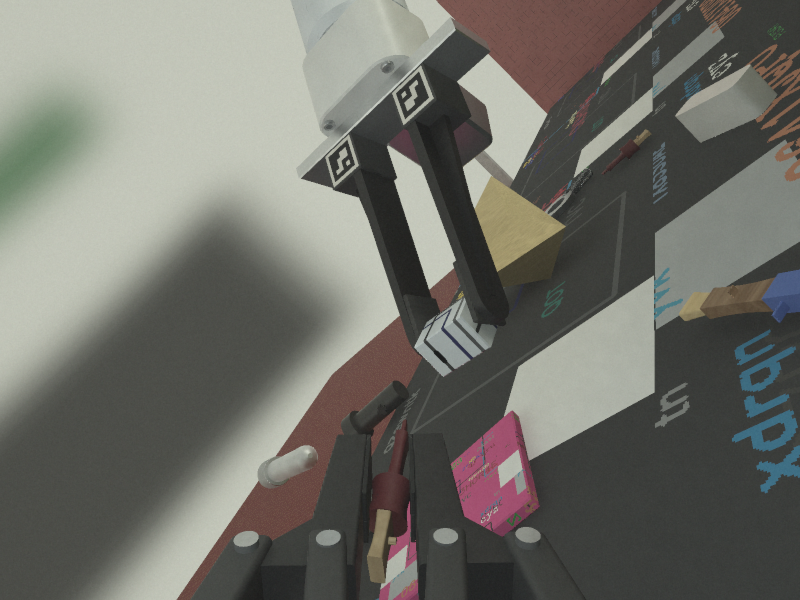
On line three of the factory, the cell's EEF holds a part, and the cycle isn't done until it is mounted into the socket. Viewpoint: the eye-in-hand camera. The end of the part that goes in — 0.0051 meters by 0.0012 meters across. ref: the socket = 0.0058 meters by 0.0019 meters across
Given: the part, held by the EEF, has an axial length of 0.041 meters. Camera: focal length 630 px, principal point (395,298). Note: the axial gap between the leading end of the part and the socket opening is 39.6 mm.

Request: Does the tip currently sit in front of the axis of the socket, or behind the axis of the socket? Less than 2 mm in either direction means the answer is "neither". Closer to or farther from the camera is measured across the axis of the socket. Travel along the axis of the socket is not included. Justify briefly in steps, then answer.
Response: Tip at (405,424), socket at (440,356)
Gap along the axis ≈ 39.6 mm
Pushed straight in, it lands at (441,343)
Its miss has a component of 12.4 px toward the viewer
Scale that way ≈ 2.47 px/mm
Offset = 12.4 / 2.47 = 5.0 mm
Final answer: in front

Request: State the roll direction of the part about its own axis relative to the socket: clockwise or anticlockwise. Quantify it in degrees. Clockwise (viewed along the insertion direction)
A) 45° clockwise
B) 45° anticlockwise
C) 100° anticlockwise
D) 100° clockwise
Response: A

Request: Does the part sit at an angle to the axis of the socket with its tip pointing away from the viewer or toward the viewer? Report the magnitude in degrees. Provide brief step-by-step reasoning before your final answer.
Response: If it were straight, the part would be seen about 45° from end-on
It's seen about 51° from end-on
Its back end leans 51 - 45 = 6° away from the viewer, so its tip points toward the viewer
Final answer: toward, 6°

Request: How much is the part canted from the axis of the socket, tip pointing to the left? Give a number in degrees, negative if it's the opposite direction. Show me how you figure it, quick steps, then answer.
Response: Tip at (405,424)
30 mm back along its center line: (385,525)
If it were straight, that would be at (367,510)
The difference has a component of 22.2 px to the right
At about 4.36 px/mm, that's 22.2 / 4.36 = 5.1 mm
Its back end leans asin(5.1 / 30) = 10° that way, so its tip points to the left
Final answer: +10

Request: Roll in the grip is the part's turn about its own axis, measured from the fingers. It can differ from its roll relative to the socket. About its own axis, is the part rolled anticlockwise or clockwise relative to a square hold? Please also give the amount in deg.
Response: anticlockwise, 2°

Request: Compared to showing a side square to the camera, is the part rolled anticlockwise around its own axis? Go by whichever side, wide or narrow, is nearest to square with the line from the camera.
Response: yes

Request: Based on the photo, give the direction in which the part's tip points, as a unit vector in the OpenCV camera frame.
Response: [0.17, -0.63, 0.76]

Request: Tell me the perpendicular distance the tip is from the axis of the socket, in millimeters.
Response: 5.2 mm
